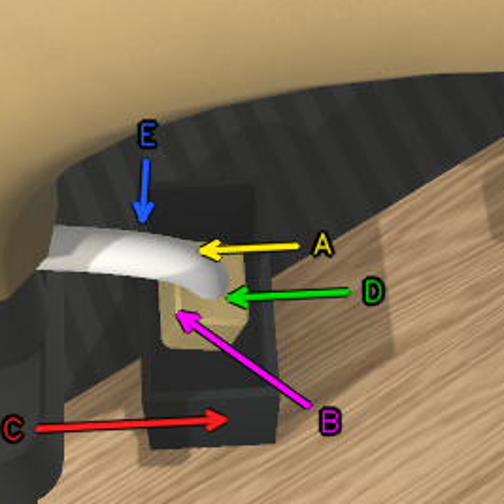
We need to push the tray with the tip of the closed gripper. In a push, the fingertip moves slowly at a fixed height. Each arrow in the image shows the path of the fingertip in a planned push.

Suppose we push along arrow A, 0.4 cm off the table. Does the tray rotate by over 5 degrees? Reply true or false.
true

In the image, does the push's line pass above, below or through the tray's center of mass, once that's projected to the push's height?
Above it

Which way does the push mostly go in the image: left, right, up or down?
left

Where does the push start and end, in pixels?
From (296, 245) to (202, 250)
